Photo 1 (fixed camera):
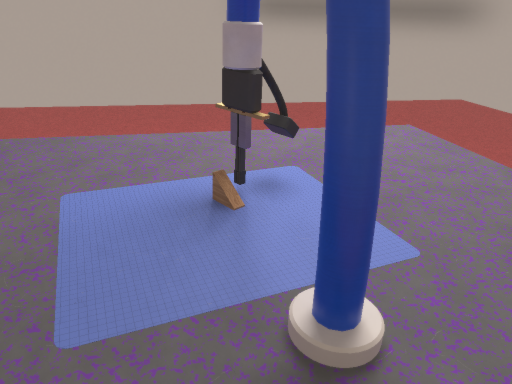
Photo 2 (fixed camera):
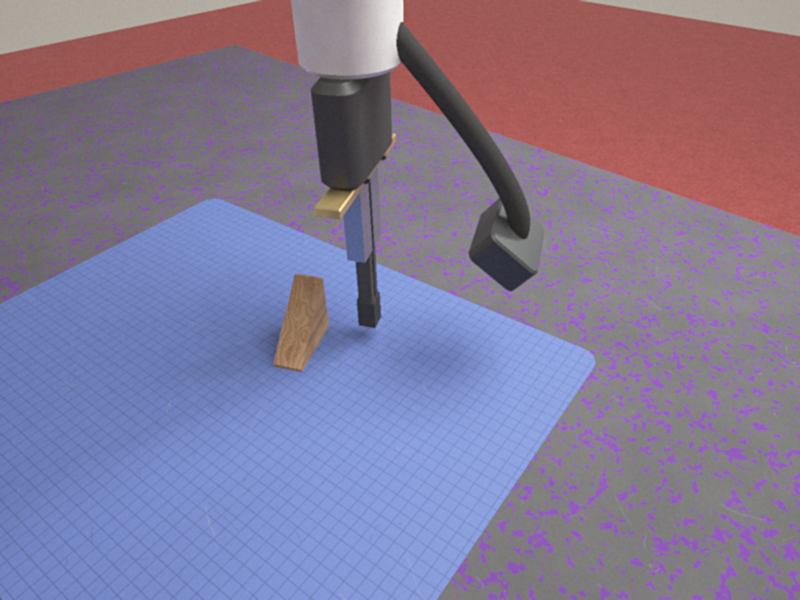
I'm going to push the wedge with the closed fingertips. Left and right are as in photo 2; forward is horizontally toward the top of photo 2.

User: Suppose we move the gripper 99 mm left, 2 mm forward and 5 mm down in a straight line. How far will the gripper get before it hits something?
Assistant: About 30 mm
